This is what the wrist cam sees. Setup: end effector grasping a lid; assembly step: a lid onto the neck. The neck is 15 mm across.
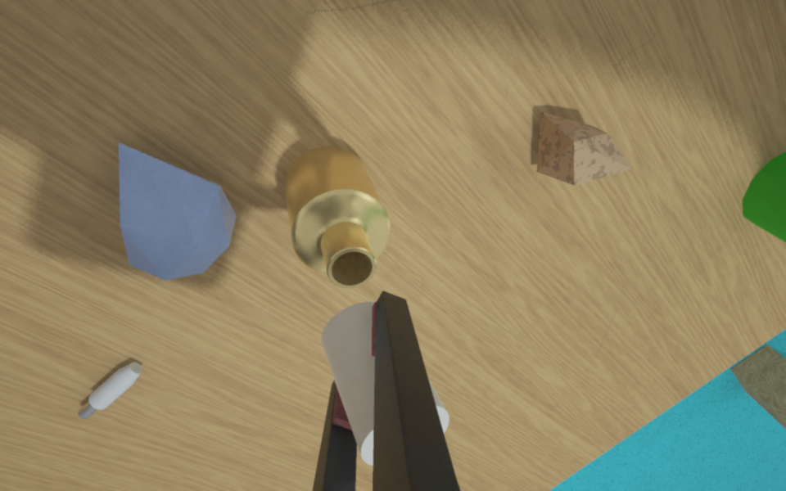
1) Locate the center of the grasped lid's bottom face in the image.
(358, 330)
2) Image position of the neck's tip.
(352, 268)
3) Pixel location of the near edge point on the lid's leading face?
(351, 304)
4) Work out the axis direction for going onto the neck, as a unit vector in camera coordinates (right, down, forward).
[-0.24, -0.53, 0.82]
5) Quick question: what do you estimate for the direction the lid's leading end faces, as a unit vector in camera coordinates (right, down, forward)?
[-0.36, -0.57, 0.74]
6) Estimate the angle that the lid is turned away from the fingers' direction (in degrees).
22
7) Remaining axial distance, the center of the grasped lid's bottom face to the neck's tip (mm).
23.6 mm
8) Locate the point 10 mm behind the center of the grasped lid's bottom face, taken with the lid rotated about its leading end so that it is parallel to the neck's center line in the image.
(366, 358)
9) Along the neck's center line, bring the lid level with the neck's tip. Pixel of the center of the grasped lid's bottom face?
(344, 277)
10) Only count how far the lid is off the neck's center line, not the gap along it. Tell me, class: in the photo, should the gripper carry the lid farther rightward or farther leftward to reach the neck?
It should carry it farther rightward.
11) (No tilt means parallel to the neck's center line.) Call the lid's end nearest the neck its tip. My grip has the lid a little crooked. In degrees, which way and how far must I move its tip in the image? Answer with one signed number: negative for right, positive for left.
-7°
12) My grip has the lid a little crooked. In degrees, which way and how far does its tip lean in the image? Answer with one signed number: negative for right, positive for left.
7°
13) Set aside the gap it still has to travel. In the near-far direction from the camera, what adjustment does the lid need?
Move it nearer the camera.
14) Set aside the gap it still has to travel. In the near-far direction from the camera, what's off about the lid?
It's too far from the camera.
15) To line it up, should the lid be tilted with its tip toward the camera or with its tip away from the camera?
Tilt it 5° with its tip away from the camera.
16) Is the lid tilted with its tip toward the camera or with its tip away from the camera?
It's tilted 5° with its tip toward the camera.
